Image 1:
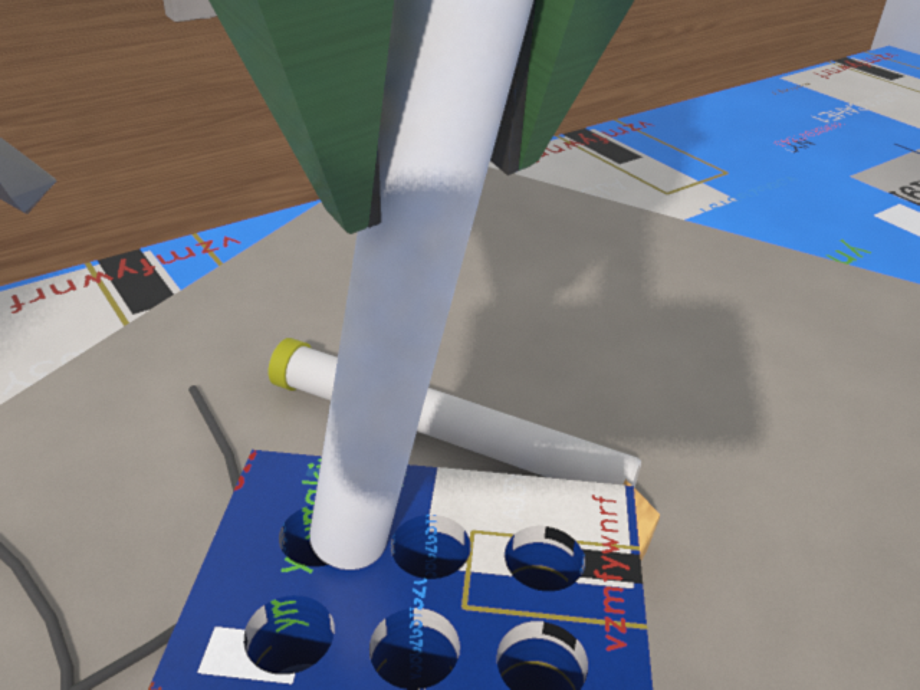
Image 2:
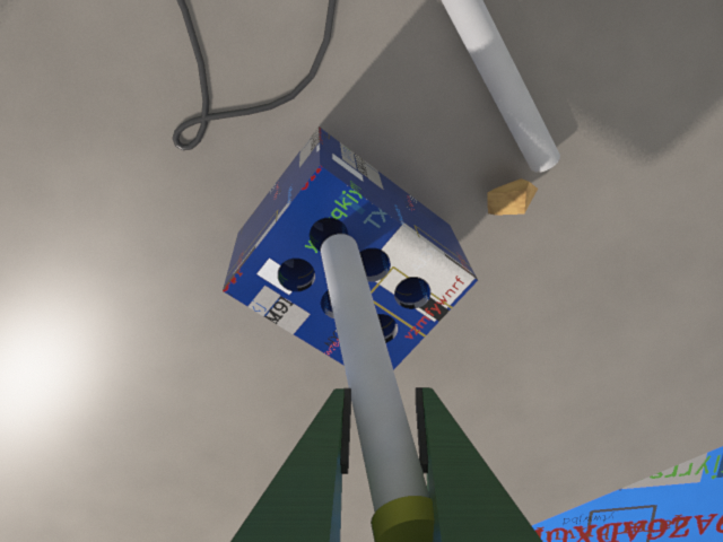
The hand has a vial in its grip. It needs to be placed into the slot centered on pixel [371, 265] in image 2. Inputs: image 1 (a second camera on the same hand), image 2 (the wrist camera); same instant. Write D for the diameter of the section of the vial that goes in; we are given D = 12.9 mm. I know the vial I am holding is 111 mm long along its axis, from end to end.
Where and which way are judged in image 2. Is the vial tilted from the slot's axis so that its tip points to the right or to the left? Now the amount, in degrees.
4.4° left

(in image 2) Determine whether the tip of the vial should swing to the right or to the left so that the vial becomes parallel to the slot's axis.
right

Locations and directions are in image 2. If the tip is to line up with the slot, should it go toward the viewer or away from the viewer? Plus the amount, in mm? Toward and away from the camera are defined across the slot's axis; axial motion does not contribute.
9.0 mm away

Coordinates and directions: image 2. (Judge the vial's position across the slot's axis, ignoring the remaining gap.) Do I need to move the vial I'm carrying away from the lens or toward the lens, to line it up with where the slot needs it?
I need to move it away from the lens.

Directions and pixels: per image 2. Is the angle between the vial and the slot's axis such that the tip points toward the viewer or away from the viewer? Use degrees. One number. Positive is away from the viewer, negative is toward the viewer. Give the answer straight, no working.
-10.8

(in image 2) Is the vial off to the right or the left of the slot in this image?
The left

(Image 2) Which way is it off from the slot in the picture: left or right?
Left

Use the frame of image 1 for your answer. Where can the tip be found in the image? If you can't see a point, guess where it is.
(348, 538)

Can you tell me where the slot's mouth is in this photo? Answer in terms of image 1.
(430, 545)

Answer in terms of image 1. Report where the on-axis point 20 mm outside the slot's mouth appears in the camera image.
(432, 462)

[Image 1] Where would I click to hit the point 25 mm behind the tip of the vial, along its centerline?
(368, 444)

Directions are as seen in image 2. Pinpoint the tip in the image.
(338, 248)

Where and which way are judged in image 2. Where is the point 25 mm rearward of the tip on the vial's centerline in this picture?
(349, 291)

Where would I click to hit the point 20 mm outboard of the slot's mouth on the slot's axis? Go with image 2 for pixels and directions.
(376, 291)

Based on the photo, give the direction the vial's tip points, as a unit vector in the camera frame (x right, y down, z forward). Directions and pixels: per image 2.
[-0.17, -0.58, 0.79]

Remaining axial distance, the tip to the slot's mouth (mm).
1.3 mm

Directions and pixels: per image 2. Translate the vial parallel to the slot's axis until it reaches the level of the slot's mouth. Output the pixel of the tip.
(338, 246)

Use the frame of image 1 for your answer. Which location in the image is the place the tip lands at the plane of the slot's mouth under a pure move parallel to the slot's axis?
(348, 543)

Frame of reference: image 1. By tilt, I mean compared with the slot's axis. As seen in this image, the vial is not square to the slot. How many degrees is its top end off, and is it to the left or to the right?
9.7 degrees, to the right

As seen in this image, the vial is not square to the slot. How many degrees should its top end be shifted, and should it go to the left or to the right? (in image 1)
9.7 degrees, to the left
